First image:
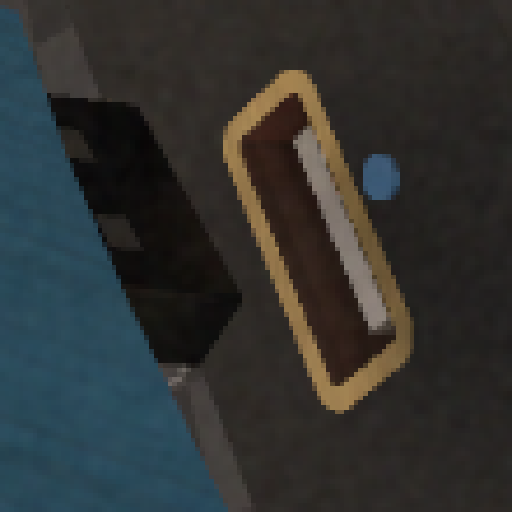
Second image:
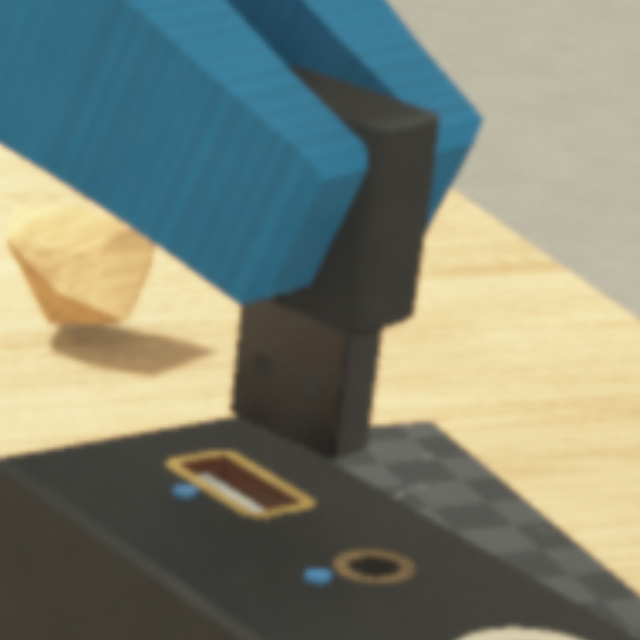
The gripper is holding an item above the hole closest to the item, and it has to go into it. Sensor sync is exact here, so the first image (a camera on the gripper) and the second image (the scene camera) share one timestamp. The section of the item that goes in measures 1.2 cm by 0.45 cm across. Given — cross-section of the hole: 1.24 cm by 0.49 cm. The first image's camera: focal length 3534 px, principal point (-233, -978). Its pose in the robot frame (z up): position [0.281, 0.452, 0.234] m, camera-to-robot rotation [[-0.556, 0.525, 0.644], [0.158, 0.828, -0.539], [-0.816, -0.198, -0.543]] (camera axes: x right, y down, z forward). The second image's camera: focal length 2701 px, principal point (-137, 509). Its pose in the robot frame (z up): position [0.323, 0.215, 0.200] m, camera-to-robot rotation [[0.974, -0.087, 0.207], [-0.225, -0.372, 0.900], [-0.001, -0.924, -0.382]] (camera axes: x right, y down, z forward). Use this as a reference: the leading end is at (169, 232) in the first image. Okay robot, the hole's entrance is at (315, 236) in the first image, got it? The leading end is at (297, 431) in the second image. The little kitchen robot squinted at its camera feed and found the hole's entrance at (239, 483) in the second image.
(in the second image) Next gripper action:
Tilt the item's tail end 2.7° to the left and 3.3° further from the camera, pivoting on its leading end. Twist it 13.9° clockwise, as seen from its tail end. Shift the item 4.6 mm to the left. Then push it straight in.
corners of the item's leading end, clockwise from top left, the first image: (139, 101), (248, 299), (200, 370), (94, 170)
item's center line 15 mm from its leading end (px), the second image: (317, 263)
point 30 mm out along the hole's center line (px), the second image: (258, 138)
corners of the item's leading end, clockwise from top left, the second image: (227, 413), (263, 401), (369, 449), (332, 462)
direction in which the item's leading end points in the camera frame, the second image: [-0.04, 0.90, 0.44]
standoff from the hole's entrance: 4.9 mm
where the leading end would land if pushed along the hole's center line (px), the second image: (293, 485)
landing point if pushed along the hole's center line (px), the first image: (247, 234)
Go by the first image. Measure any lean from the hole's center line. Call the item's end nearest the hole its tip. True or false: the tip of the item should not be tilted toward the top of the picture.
False
